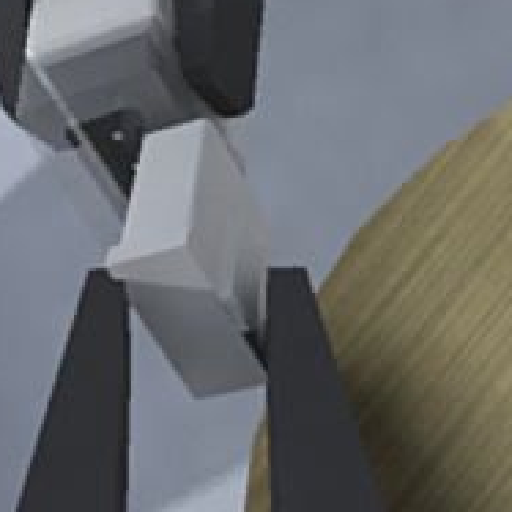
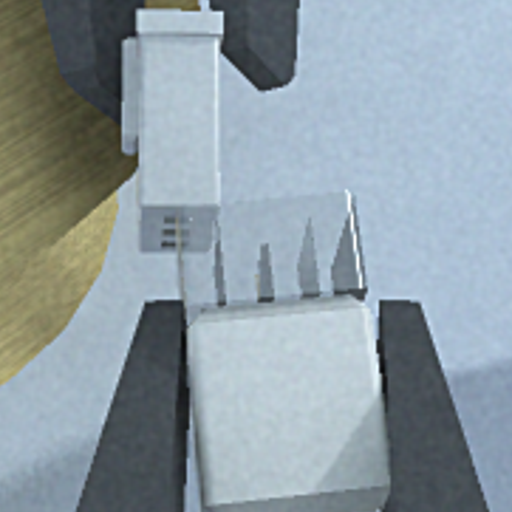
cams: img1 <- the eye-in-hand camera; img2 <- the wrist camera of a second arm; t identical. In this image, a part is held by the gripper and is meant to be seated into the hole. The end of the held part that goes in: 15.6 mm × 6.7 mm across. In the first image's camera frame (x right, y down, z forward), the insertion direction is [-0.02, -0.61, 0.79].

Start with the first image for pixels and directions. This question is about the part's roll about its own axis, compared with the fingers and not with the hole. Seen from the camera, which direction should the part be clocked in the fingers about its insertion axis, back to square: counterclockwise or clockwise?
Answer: clockwise
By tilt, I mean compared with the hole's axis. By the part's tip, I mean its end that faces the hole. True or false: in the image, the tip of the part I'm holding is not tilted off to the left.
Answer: True
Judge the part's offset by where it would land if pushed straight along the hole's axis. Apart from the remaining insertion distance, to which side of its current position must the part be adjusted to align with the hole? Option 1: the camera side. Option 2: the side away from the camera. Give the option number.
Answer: 2
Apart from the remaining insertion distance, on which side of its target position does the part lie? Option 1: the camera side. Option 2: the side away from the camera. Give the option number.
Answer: 1
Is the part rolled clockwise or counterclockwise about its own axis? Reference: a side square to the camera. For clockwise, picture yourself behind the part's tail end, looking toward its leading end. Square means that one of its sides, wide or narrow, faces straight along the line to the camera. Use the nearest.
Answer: Counterclockwise
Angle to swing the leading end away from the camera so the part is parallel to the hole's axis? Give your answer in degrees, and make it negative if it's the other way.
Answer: -1
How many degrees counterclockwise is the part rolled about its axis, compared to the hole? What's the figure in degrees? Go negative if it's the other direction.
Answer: 2
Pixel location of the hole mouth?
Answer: [136, 178]
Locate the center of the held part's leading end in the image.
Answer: [212, 186]
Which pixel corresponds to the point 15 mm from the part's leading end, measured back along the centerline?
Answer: [193, 308]
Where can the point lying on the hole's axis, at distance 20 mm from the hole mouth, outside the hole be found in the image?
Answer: [129, 346]
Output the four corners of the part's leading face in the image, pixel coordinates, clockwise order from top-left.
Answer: [142, 134], [209, 114], [279, 236], [214, 252]
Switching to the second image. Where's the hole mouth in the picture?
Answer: [259, 243]
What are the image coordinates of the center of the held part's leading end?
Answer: [176, 232]
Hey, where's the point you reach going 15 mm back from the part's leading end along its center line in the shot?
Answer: [177, 68]
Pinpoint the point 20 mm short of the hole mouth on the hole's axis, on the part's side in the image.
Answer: [234, 30]
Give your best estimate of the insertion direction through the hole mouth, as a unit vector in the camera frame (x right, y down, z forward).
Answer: [0.12, 0.91, -0.39]
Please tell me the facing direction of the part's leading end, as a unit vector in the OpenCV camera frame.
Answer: [0.02, 0.94, -0.34]
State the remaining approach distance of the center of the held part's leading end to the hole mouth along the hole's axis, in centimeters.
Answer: 0.22 cm
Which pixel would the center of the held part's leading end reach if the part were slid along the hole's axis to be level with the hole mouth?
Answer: [178, 257]
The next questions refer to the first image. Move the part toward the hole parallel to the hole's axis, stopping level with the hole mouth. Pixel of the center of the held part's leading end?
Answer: [212, 169]
